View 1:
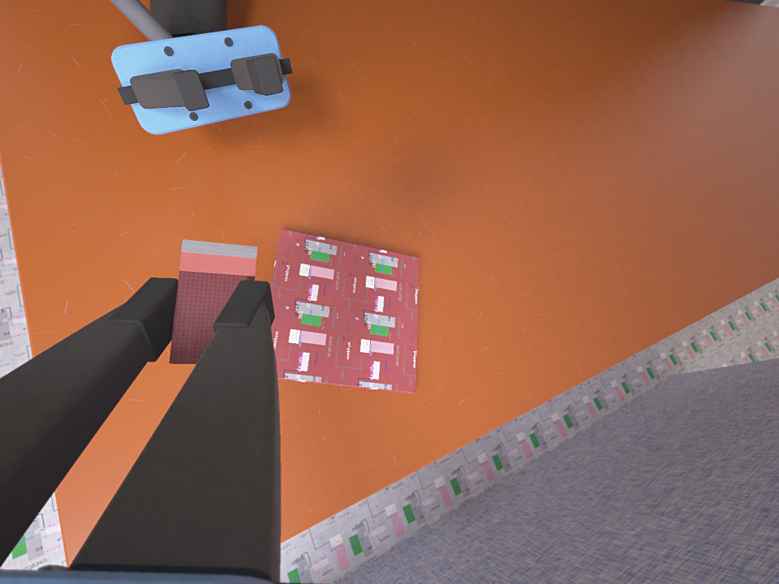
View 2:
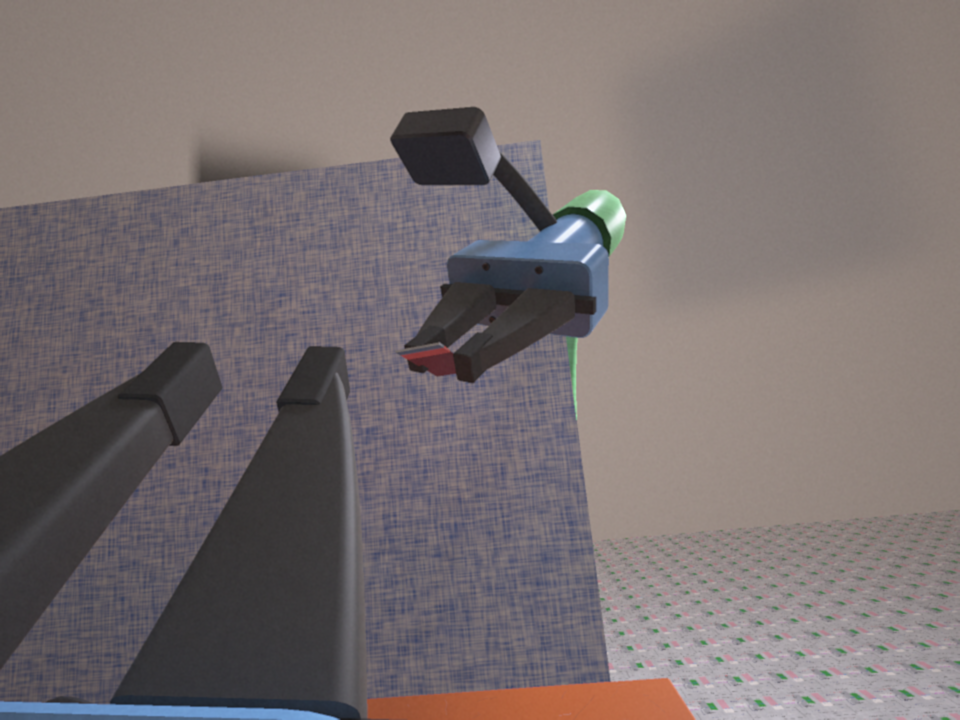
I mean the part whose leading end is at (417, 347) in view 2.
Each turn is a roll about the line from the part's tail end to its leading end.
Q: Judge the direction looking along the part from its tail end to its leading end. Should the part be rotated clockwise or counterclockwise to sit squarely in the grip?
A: Counterclockwise
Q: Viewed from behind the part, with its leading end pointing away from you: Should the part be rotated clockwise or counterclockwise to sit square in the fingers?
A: Counterclockwise
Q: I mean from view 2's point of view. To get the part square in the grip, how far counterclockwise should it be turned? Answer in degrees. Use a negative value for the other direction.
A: -18
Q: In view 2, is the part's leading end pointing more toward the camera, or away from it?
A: Toward
